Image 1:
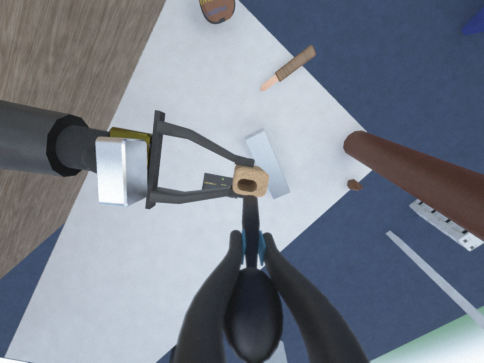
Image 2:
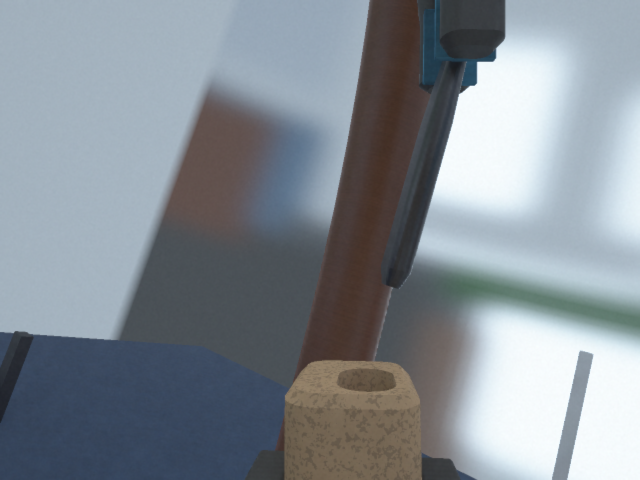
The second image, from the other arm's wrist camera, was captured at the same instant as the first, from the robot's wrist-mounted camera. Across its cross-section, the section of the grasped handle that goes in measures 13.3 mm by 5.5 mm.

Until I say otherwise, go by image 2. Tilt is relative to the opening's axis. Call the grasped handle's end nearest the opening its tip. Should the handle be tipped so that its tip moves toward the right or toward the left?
Its tip should move toward the right.
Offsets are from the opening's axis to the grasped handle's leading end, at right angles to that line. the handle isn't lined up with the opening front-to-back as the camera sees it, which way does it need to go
forward, toward the camera
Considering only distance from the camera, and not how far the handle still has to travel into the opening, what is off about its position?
It is too far from the camera
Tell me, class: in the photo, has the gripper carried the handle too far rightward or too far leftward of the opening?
It has carried it too far rightward.
